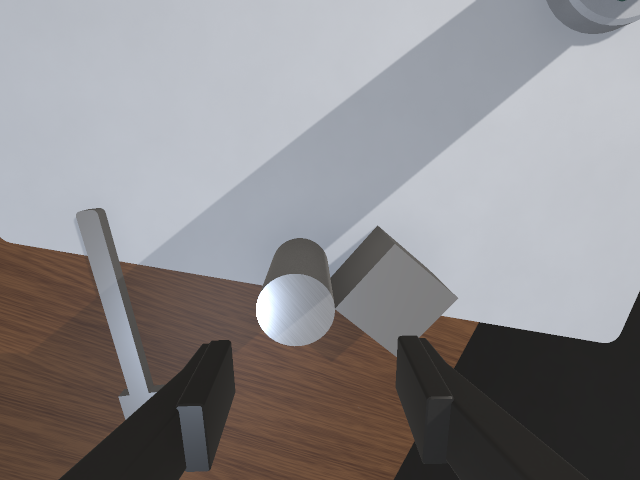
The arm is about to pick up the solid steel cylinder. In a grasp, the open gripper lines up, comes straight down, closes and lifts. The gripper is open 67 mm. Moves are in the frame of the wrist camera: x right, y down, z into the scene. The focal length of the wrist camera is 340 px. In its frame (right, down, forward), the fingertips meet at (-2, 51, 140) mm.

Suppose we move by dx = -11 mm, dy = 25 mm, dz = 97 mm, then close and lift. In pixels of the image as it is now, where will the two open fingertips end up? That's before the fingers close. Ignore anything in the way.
(252, 349) and (348, 347)

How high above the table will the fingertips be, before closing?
60 mm

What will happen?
The fingers miss it, and close on air.
